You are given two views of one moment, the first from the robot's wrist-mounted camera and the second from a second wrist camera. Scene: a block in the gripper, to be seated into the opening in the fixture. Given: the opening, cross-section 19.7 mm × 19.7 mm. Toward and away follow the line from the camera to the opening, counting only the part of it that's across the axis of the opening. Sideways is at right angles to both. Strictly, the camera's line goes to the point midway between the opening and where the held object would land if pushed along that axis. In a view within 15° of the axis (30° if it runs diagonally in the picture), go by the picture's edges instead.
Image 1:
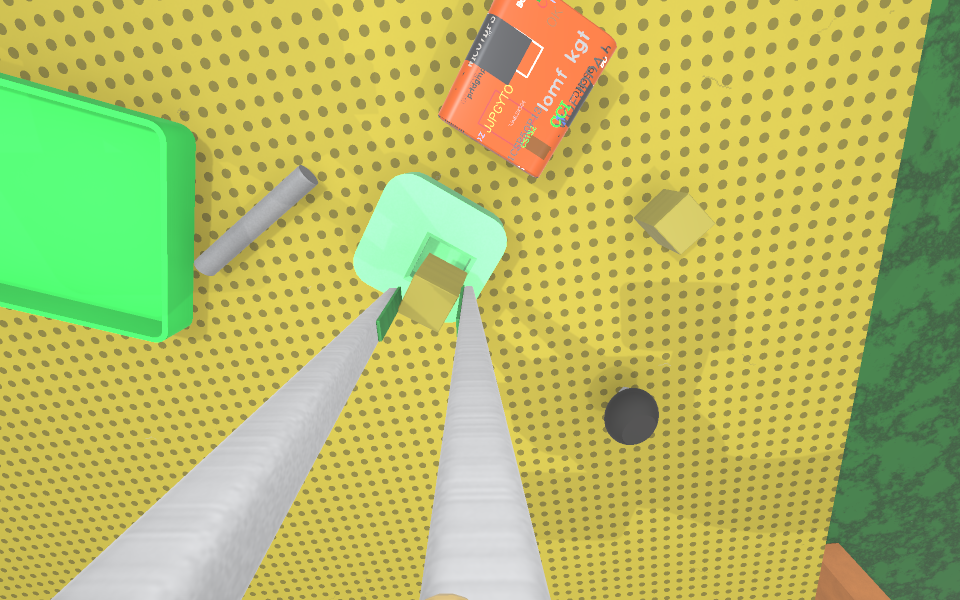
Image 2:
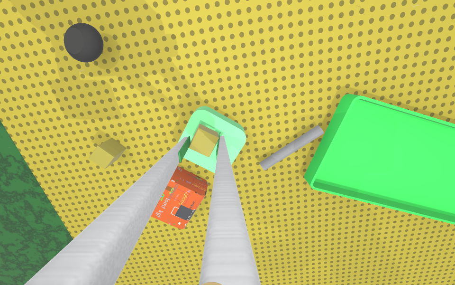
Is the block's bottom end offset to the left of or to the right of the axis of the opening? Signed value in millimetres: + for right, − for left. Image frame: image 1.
1.6
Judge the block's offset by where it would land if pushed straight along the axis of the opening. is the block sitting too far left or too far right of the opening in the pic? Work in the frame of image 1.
too far right
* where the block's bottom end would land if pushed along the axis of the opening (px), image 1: [441, 274]
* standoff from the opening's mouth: 6.7 mm
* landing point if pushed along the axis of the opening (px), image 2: [205, 134]
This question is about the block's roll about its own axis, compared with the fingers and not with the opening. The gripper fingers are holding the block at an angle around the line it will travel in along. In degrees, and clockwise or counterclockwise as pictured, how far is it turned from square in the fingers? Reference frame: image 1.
29 degrees, clockwise
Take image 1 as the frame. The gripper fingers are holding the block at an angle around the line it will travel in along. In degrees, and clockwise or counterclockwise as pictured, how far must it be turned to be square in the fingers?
29 degrees, counterclockwise
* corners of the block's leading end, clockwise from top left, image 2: [199, 123], [217, 132], [208, 149], [191, 140]
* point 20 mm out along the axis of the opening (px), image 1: [434, 283]
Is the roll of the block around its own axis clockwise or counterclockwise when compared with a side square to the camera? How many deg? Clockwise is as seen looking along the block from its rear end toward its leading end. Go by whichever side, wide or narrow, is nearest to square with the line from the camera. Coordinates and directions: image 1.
0°
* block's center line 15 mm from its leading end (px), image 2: [204, 140]
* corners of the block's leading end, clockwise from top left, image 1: [429, 252], [467, 272], [449, 305], [413, 286]
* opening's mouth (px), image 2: [206, 137]
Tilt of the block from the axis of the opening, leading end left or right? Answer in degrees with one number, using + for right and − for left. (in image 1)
4
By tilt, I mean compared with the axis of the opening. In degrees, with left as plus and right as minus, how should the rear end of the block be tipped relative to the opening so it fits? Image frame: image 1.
-4°
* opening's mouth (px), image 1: [439, 268]
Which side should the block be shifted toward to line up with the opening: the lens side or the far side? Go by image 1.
the lens side
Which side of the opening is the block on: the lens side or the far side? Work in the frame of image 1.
the far side
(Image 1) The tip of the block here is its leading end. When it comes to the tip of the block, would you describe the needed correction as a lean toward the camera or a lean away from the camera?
Away
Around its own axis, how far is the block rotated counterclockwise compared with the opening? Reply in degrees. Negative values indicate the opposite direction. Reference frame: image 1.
1
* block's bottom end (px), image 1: [439, 279]
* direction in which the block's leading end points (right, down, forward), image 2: [-0.11, -0.24, 0.96]
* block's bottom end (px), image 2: [204, 136]
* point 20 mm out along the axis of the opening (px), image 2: [203, 145]
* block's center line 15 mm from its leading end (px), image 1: [431, 295]
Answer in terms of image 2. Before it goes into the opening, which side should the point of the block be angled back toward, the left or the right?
It should be angled back toward the right.
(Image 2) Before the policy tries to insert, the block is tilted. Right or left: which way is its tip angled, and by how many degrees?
Left, 4 degrees
